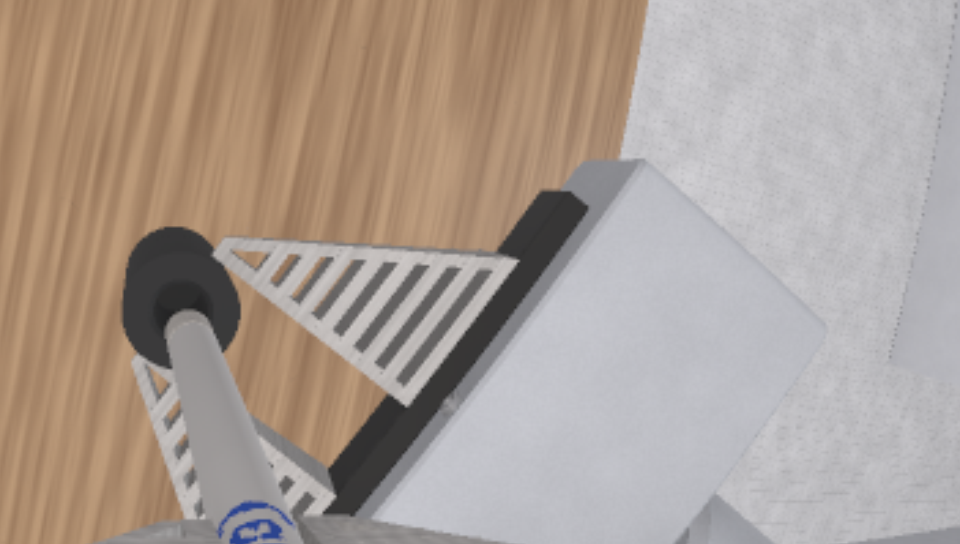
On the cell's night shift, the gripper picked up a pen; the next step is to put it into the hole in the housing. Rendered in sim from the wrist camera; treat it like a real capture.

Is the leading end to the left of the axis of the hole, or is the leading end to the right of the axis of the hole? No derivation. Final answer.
Right

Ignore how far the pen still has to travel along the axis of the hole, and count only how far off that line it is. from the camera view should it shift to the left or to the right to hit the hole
to the left

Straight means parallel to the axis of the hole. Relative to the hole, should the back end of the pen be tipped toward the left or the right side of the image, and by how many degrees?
Toward the left side, 2 degrees

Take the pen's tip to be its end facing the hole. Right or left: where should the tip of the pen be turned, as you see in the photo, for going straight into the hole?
right

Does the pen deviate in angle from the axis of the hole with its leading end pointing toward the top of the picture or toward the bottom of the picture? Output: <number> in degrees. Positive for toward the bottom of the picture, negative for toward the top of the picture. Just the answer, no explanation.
-1

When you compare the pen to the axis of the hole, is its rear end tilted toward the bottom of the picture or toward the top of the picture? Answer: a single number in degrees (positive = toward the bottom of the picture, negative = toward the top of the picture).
+1

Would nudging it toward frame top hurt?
No

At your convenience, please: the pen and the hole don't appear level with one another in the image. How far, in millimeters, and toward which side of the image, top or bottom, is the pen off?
Toward the bottom, 1.6 mm
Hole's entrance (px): x=181, y=312
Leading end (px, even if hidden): x=188, y=331
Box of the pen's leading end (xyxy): [170, 314, 205, 348]
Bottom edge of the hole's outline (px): x=180, y=339
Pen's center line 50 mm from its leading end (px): x=212, y=407
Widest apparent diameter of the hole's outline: 55 px
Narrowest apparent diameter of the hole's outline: 54 px
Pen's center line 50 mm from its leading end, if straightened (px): x=202, y=399
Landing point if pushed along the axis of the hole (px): x=185, y=320
